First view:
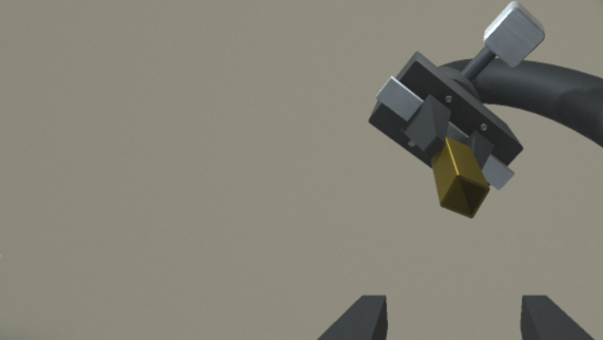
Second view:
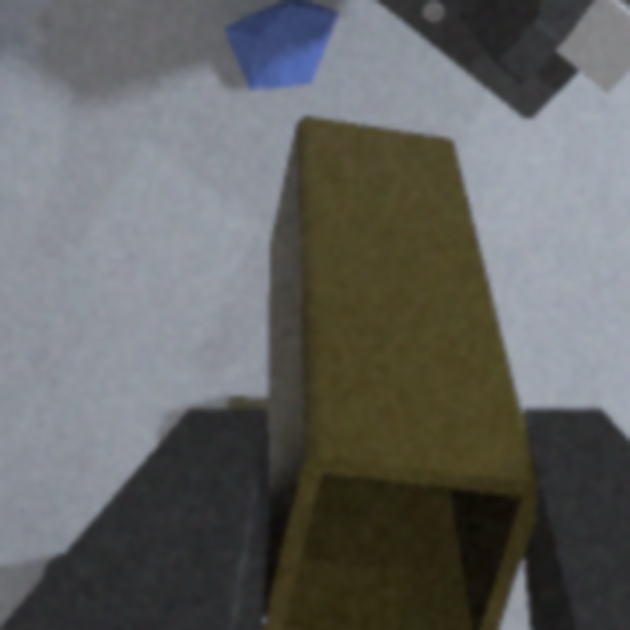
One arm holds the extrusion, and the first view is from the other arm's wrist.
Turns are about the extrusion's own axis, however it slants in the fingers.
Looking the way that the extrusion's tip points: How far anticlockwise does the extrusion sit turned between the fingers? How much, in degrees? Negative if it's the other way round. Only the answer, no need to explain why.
-12
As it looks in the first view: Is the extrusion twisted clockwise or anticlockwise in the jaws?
Anticlockwise
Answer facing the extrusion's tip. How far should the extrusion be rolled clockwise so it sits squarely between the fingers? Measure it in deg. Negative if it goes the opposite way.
12
